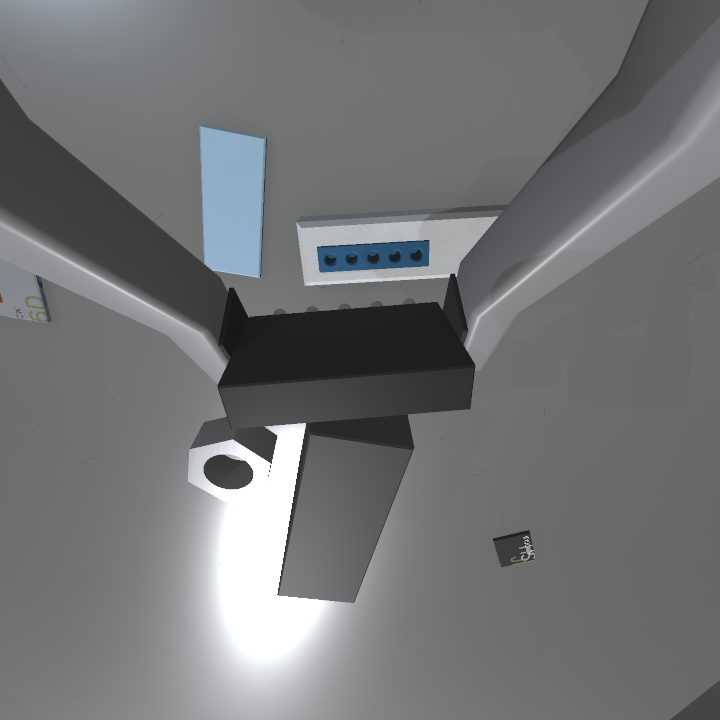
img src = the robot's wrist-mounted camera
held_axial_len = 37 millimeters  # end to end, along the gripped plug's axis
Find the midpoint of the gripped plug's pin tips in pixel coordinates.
(344, 309)
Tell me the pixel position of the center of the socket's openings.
(373, 257)
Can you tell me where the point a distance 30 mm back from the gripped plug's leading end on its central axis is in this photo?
(348, 376)
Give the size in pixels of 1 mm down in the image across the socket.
2.7
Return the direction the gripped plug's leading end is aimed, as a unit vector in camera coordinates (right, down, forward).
[-0.05, -0.52, 0.85]
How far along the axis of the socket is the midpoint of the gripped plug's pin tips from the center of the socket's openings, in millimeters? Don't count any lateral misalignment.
Unclear from nearly end-on: probably 49 to 65 mm. A look from the side would help.
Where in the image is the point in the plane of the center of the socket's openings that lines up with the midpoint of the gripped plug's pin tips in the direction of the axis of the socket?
(346, 255)
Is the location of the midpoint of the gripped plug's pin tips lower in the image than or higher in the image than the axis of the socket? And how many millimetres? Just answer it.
Higher, 1 mm
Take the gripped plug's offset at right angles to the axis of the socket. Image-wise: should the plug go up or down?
Down
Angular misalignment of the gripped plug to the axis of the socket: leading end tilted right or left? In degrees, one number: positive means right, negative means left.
-2
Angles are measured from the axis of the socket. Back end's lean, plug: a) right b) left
a
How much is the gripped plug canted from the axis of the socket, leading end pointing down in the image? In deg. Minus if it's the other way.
-1
